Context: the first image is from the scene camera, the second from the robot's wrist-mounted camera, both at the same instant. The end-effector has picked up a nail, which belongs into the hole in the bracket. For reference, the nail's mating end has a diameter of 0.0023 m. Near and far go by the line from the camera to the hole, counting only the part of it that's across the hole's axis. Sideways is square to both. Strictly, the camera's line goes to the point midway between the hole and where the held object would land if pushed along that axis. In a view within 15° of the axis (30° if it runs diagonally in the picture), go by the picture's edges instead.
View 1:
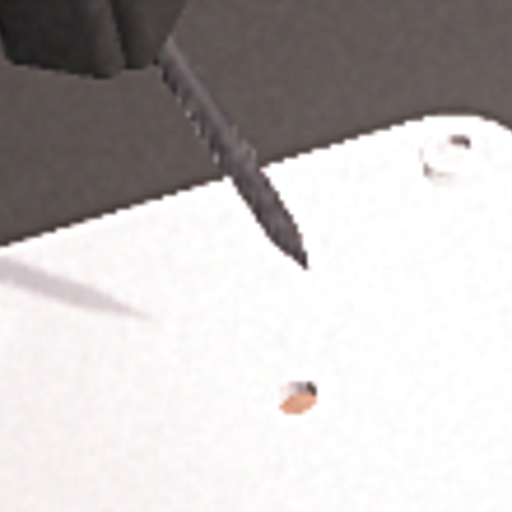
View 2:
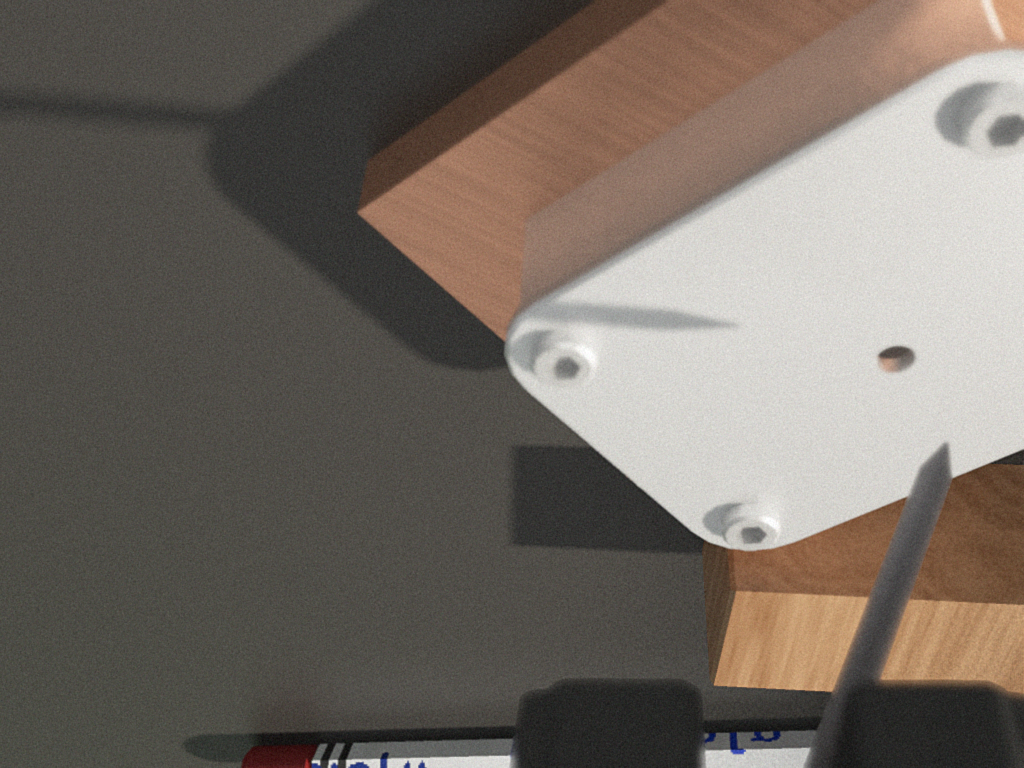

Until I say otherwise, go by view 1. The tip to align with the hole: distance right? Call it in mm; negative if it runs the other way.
-2.8
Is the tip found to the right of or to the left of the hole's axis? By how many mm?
right, 2.8 mm
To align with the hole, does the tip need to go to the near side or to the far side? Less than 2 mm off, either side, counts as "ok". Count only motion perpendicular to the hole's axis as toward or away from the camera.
ok
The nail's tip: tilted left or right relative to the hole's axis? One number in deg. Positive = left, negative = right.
-17
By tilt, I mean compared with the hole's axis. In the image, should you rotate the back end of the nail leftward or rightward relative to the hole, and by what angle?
Rightward, 17°
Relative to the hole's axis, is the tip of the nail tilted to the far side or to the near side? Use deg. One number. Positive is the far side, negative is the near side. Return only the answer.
-18
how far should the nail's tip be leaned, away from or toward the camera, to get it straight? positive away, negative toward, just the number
+18°
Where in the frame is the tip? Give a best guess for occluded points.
[309, 271]
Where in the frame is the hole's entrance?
[297, 397]
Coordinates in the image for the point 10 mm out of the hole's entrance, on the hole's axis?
[275, 306]
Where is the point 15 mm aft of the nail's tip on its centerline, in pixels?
[201, 106]
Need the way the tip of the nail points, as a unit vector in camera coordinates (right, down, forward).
[0.43, 0.78, 0.46]
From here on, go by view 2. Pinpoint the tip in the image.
[946, 443]
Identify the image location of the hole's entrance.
[895, 359]
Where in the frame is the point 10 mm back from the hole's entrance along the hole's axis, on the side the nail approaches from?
[915, 455]
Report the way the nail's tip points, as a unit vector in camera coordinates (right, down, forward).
[0.45, -0.60, 0.66]
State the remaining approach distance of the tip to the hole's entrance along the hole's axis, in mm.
11.1 mm
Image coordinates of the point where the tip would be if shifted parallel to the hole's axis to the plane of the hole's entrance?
[921, 336]
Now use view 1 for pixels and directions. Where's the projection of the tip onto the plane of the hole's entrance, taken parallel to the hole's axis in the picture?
[332, 372]
